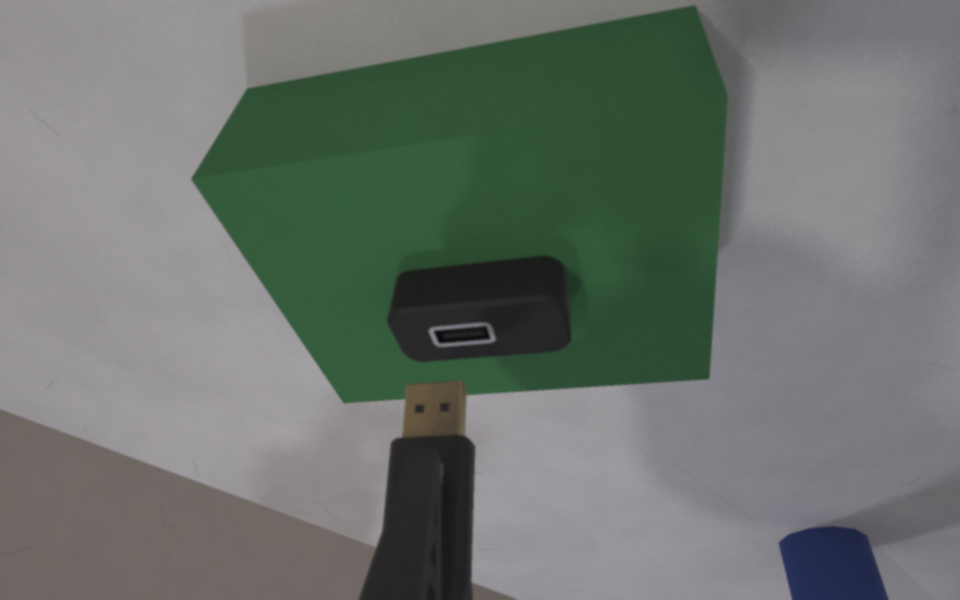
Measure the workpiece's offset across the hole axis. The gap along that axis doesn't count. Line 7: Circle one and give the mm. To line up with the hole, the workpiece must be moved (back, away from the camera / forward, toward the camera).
Back, away from the camera, 2.4 mm

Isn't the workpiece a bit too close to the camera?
Yes

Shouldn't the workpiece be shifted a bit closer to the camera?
No

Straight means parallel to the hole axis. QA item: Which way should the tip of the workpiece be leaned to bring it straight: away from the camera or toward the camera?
The tip should be leaned 12° away from the camera.

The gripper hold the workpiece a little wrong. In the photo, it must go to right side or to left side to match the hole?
Right side

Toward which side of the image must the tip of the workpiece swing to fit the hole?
Right

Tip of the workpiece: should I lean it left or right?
Right.
